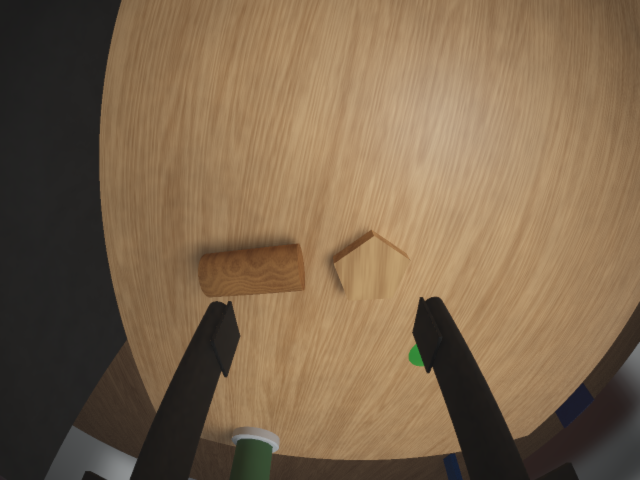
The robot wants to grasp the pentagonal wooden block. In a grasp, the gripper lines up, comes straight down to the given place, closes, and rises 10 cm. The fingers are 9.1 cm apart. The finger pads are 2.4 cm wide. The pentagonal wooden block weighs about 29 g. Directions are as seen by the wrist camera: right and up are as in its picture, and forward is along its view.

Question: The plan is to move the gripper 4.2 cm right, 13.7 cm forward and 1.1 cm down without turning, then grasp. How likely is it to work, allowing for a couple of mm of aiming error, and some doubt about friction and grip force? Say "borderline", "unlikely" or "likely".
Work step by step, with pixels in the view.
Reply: Open fingertips: (319, 292) and (408, 289)
Their height above the table: 0.6 cm
Way in: clear.
The fingers overlap it by 0.8 cm from their tips.
Width at the pads: 5.3 cm
Once gripped, the pads press on it about 20° from head-on.
Weight: about 29 g
Center of mass: (371, 269), 2.4 cm horizontally from the middle of where it's gripped
The pads can hold that.
Answer: likely
